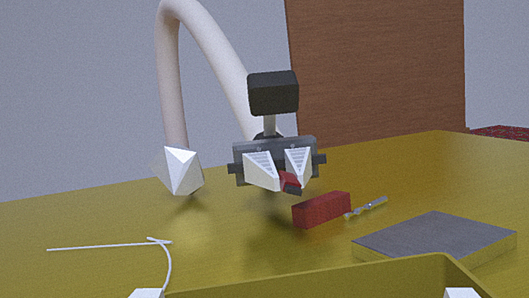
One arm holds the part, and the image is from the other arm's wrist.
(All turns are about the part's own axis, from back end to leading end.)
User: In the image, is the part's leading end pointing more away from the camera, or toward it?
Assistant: toward
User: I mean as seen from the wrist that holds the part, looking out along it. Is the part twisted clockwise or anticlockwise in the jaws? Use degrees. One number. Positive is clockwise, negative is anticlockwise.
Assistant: -20
